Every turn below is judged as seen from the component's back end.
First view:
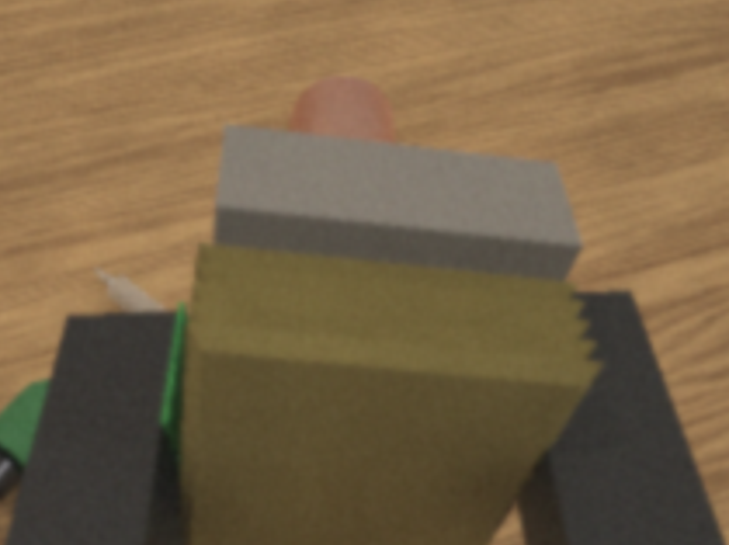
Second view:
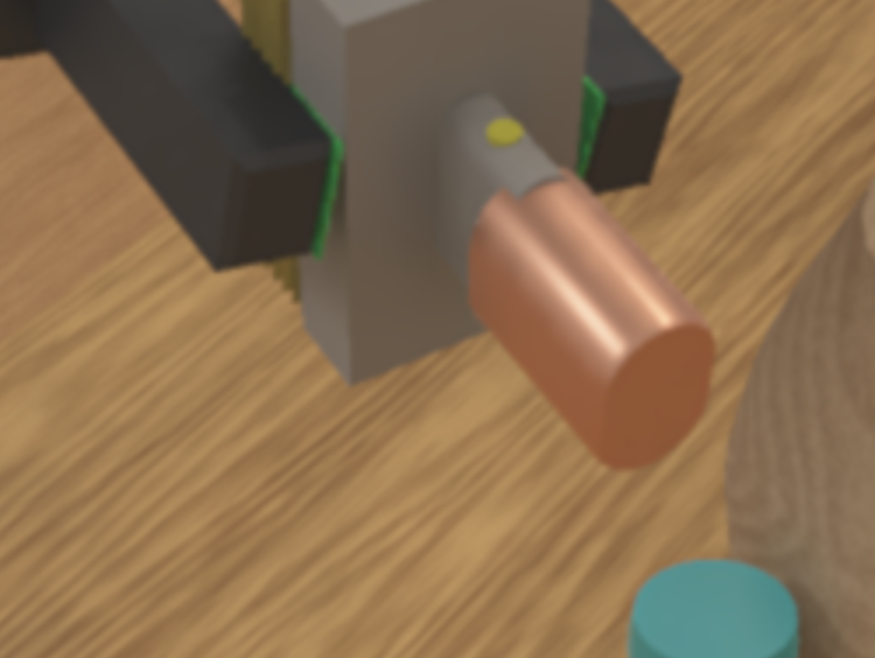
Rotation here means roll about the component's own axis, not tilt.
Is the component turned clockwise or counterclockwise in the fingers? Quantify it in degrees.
clockwise, 11°
